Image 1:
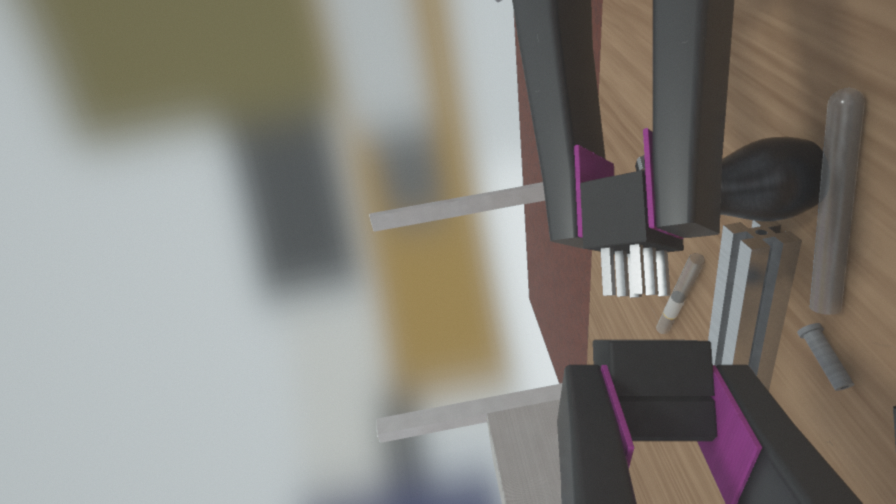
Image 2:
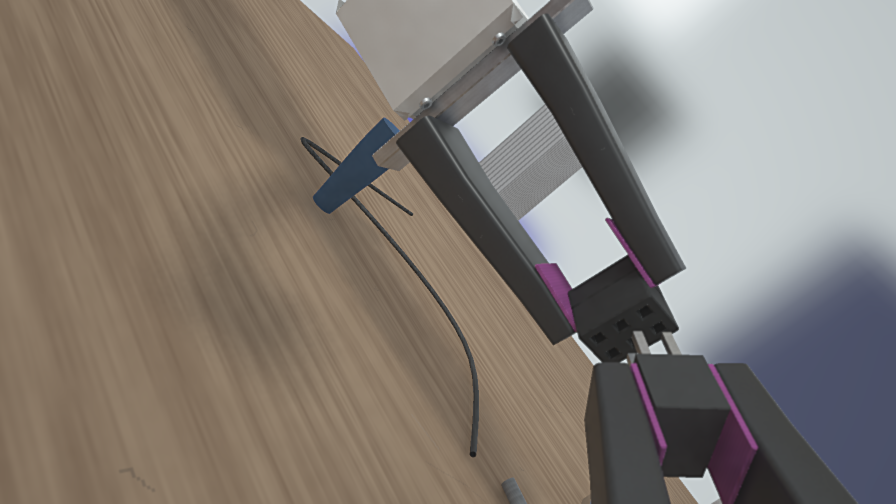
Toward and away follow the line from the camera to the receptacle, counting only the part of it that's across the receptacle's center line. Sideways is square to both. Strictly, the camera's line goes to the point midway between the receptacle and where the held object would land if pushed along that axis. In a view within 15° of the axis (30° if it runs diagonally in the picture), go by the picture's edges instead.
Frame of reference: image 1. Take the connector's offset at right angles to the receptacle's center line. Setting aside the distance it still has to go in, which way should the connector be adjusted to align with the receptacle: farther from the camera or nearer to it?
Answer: Farther

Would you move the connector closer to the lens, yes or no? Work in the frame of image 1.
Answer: No

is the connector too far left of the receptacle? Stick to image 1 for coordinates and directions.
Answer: yes

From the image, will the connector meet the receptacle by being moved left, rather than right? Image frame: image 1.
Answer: No
